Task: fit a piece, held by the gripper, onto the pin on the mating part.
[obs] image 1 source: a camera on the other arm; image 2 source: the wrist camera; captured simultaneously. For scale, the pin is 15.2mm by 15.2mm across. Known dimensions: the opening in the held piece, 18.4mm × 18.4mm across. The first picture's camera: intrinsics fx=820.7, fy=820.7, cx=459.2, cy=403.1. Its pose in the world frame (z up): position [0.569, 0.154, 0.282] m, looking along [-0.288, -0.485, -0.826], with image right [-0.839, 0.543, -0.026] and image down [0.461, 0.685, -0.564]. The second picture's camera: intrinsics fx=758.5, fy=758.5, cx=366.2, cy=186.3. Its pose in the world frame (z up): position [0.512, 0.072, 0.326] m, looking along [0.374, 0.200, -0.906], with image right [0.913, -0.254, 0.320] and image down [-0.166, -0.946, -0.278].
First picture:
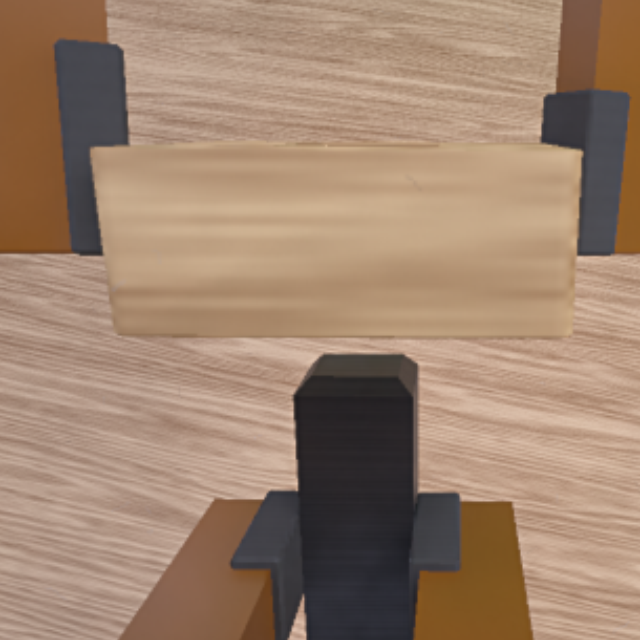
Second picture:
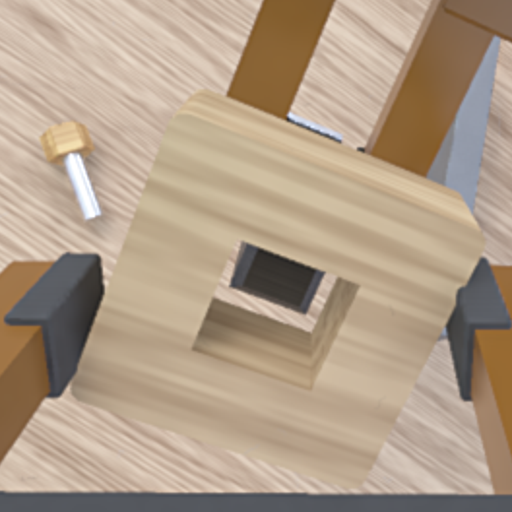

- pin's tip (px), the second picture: (282, 270)
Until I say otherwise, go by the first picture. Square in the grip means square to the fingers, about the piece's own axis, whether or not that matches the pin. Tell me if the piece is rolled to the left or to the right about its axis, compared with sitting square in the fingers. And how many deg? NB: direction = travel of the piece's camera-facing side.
left, 23°
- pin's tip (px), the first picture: (359, 364)
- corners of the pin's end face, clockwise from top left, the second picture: (264, 232), (323, 254), (299, 307), (241, 286)
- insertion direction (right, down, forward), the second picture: [-0.05, -0.30, 0.95]
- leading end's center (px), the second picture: (281, 267)
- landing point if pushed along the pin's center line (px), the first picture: (367, 375)
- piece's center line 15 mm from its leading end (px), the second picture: (276, 308)
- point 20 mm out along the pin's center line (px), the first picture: (355, 212)
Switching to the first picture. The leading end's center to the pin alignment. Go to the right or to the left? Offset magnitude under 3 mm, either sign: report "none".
none
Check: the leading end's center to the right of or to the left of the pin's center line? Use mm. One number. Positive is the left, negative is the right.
-1
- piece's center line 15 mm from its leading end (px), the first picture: (362, 169)
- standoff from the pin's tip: 11 mm
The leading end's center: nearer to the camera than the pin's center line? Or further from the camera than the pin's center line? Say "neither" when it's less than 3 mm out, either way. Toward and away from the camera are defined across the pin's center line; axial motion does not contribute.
nearer
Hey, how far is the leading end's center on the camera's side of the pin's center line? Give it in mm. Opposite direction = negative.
5
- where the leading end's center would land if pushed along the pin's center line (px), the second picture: (284, 243)
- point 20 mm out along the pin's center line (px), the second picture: (275, 323)
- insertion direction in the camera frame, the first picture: [-0.01, 0.95, 0.32]
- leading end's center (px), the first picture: (366, 294)
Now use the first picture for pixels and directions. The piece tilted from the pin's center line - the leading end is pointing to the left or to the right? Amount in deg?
0°
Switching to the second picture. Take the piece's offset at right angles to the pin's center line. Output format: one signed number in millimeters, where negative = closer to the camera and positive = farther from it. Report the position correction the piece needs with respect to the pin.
5
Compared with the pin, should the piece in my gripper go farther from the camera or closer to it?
It should go farther from the camera.
